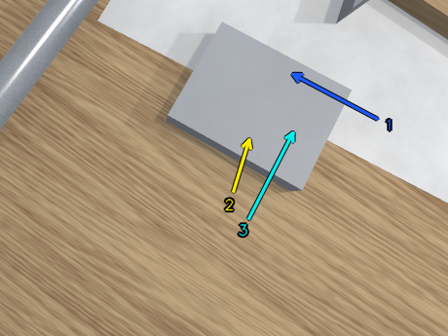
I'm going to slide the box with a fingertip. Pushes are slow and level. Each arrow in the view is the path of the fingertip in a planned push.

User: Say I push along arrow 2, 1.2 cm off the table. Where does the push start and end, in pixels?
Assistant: From (233, 191) to (249, 139)

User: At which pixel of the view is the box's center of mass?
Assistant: (256, 106)

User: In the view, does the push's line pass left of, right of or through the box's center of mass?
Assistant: Through it

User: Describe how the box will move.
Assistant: It slides along with almost no turn.
